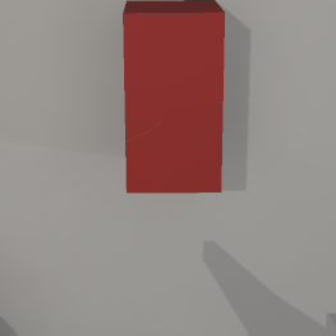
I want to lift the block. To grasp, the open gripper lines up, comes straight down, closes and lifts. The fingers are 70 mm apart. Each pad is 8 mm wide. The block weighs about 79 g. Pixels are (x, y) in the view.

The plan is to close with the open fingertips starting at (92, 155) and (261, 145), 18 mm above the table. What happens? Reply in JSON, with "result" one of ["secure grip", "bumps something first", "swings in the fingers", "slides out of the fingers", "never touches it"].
{"result": "secure grip"}
